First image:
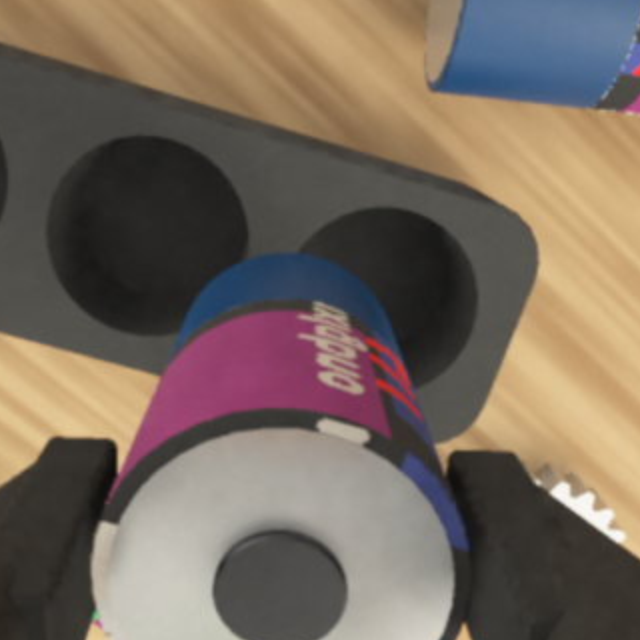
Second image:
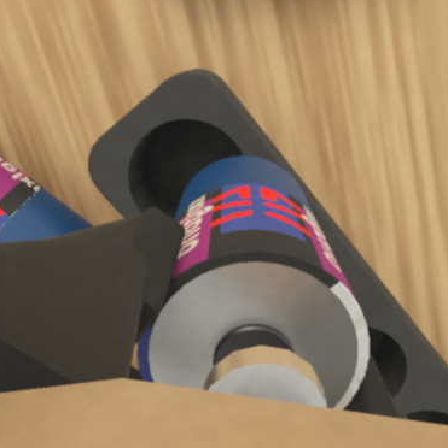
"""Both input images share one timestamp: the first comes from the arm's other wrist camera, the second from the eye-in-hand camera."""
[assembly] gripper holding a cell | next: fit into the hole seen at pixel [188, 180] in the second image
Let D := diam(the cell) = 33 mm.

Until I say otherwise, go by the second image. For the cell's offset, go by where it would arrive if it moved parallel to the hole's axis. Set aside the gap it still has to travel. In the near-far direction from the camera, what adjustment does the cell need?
Move it nearer the camera.

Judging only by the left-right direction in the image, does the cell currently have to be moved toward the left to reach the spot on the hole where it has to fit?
Yes

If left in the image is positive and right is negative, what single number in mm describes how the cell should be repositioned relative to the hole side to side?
+16.3 mm

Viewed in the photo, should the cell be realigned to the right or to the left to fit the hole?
Left
